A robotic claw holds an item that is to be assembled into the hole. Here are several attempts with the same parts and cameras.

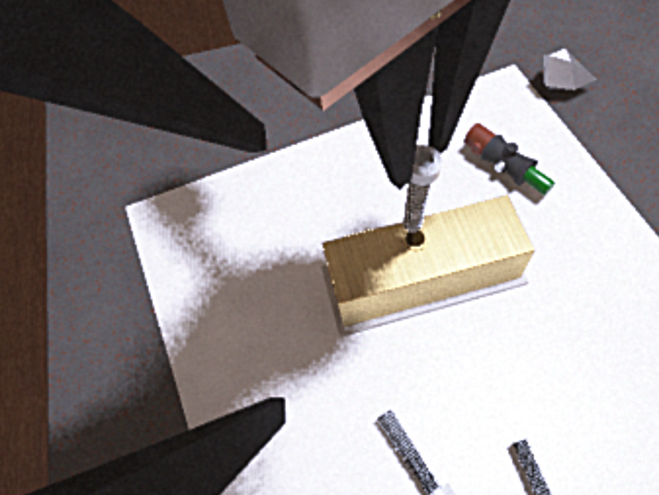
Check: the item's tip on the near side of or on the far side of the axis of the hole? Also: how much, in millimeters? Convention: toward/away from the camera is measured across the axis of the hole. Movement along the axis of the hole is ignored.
Near side, 2.6 mm
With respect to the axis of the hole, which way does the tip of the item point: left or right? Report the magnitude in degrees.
Left, 3 deg

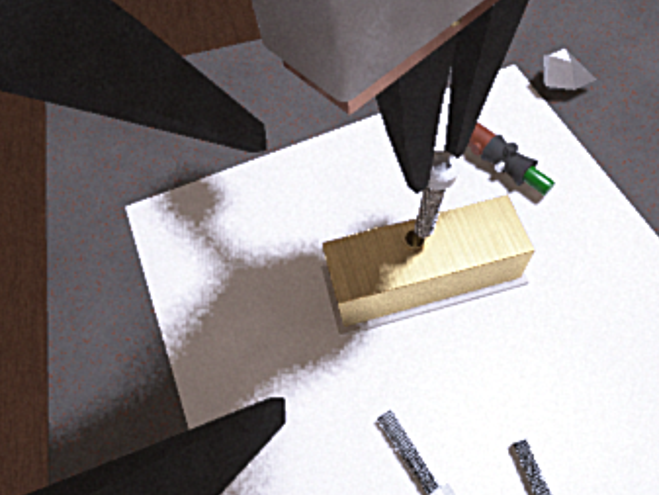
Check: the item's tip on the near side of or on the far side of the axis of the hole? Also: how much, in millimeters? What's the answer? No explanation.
Near side, 3.0 mm
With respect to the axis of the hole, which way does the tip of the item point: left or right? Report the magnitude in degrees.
Left, 4 deg

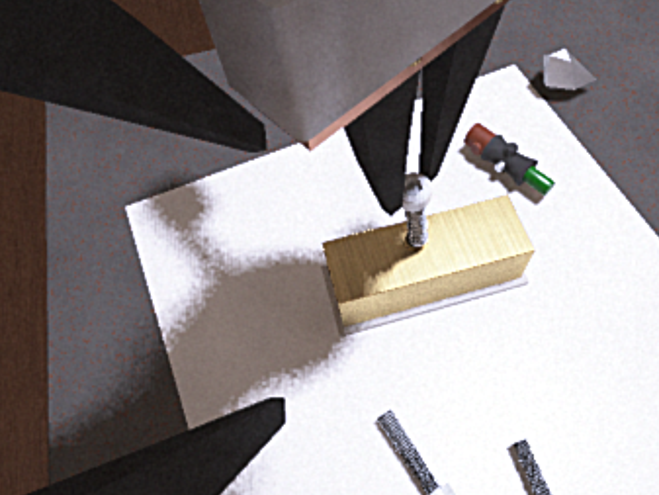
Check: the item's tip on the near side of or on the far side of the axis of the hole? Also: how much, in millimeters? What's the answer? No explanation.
Near side, 3.4 mm
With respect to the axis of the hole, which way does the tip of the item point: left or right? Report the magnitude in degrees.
Right, 5 deg
